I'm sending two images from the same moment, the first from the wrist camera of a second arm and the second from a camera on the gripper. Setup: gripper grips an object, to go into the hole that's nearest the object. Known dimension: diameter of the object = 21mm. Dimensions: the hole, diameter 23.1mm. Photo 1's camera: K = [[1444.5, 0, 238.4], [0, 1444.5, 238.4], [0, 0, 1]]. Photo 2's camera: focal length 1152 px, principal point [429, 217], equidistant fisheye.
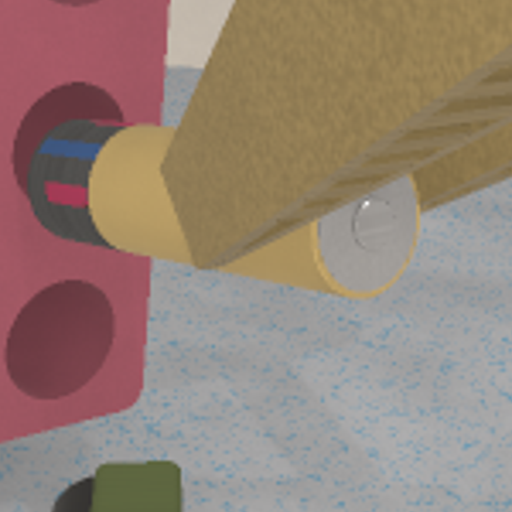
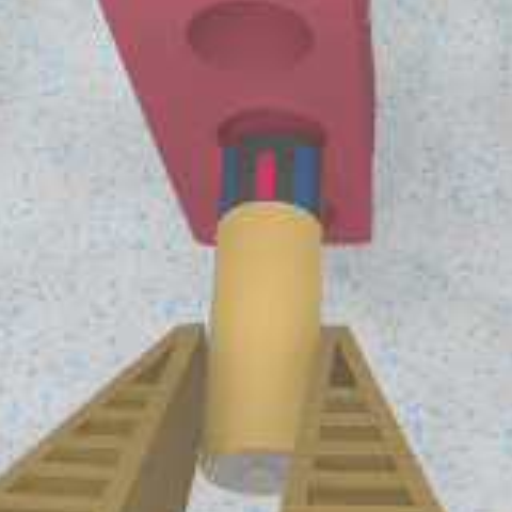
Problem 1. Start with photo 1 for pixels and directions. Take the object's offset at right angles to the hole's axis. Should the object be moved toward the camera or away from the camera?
toward the camera
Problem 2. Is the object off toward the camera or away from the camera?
away from the camera
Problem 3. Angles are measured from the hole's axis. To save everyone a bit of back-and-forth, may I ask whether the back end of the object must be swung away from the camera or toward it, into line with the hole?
Away
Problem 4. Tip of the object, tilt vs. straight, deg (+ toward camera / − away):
-4°
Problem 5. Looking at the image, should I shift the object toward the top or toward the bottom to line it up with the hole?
Shift it toward the top of the image.
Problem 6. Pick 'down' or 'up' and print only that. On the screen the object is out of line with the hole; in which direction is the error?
down
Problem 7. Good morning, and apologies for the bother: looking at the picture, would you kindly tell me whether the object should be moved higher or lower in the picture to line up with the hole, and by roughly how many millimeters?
Higher, by 4.3 mm
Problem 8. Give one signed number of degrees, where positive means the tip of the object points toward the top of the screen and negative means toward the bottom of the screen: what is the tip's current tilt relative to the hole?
-11
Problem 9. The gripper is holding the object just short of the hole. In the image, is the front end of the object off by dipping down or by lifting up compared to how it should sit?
down
